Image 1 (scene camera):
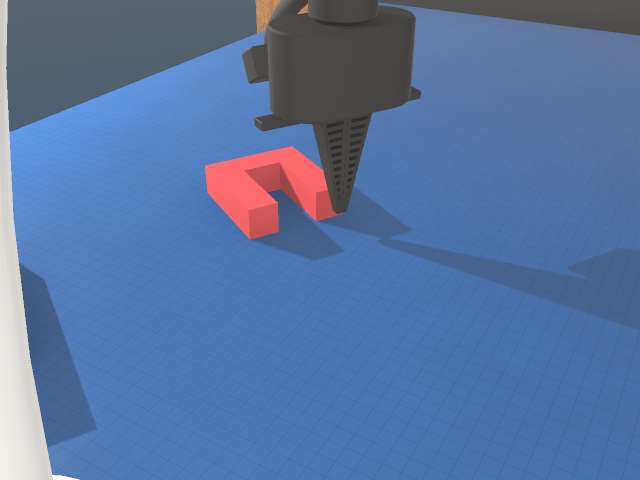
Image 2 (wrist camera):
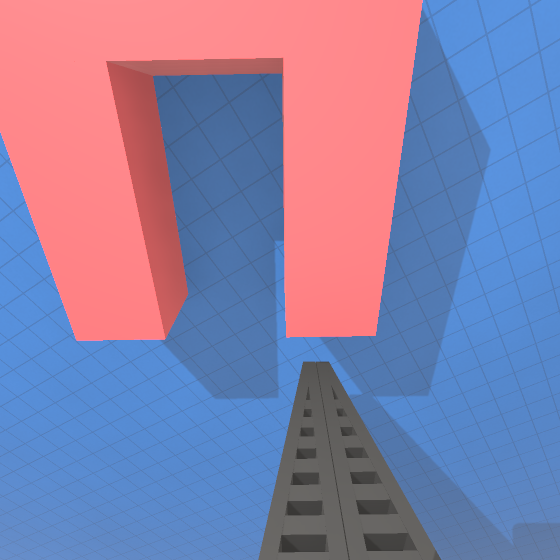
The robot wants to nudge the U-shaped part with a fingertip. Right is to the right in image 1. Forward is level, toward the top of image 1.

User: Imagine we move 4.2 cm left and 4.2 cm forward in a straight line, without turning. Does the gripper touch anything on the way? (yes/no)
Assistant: yes
